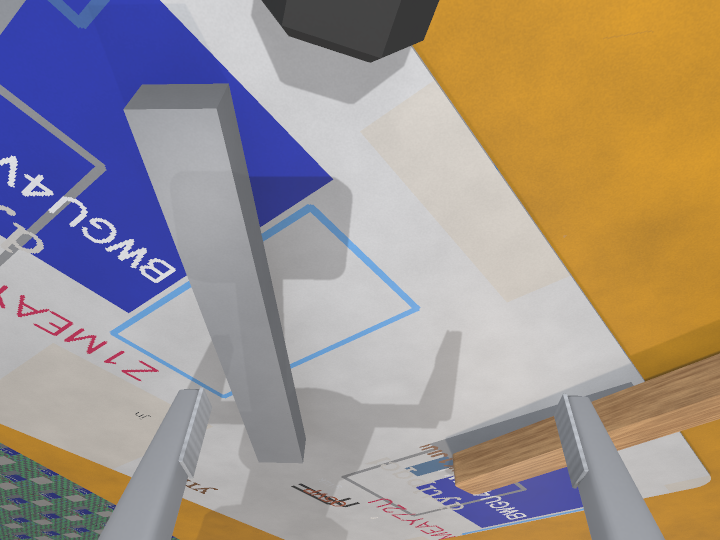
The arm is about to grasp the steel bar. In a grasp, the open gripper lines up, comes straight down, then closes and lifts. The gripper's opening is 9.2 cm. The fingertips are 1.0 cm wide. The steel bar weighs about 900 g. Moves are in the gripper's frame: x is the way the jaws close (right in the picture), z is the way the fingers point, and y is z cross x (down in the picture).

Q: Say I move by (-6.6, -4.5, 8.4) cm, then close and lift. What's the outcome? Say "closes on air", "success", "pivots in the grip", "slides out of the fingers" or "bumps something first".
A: pivots in the grip

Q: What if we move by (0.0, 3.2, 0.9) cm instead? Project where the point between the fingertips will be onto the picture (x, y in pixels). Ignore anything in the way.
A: (380, 426)

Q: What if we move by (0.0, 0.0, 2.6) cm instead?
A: (381, 322)

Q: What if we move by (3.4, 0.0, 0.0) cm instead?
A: (509, 402)

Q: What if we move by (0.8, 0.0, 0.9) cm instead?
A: (410, 372)
